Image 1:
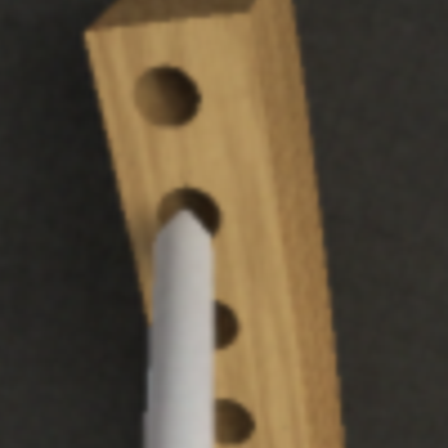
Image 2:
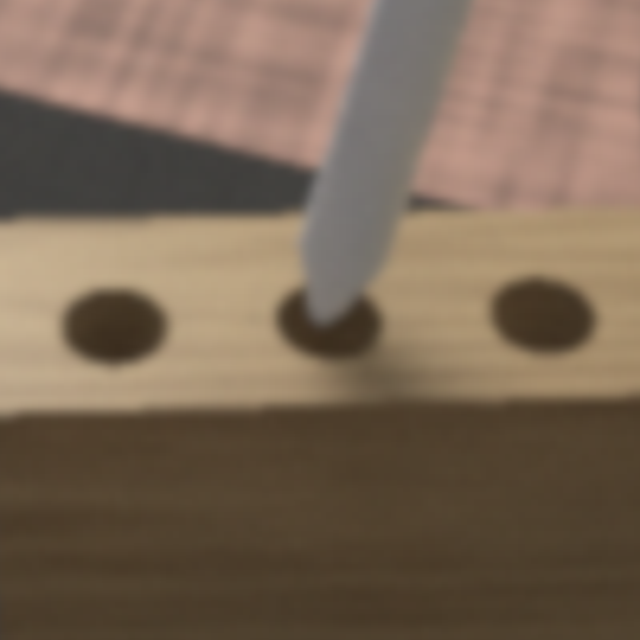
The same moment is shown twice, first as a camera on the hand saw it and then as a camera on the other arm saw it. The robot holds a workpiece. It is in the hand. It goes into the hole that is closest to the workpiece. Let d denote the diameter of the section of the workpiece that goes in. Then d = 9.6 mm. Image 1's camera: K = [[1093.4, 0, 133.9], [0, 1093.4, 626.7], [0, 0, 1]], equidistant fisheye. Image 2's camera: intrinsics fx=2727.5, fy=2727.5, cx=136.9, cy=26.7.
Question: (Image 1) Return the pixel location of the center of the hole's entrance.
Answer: [189, 216]
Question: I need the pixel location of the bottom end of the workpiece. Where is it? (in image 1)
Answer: [184, 215]
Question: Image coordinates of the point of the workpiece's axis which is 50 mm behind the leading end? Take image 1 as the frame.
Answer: [179, 419]
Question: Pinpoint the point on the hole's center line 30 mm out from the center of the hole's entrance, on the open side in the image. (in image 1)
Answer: [154, 296]
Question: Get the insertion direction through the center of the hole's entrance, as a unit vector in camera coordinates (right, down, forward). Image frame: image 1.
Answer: [0.22, -0.72, 0.66]
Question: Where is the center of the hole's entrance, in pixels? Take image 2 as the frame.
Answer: [329, 320]
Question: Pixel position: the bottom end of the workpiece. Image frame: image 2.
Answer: [321, 315]
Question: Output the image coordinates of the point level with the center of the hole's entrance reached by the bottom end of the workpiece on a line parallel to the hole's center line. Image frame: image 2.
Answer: [321, 324]
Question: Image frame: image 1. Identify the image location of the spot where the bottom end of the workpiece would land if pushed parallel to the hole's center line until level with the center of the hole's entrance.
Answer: [185, 212]
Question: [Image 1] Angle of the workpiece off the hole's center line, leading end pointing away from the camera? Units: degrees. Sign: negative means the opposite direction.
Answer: -7
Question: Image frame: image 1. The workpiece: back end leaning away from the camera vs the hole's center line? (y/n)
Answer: yes
